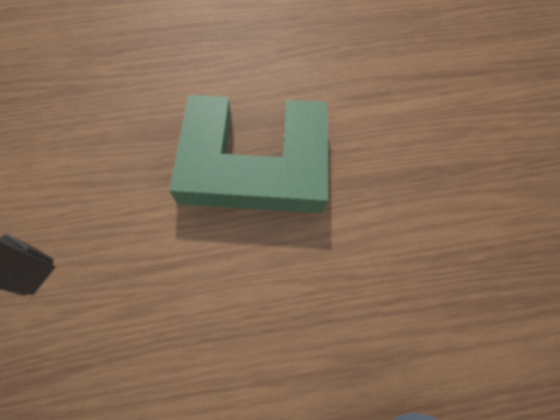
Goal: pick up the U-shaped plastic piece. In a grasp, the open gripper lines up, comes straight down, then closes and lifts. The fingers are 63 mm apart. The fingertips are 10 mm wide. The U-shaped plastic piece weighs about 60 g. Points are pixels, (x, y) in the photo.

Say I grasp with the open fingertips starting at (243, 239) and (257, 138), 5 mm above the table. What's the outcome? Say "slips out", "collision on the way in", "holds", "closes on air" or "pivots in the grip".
holds
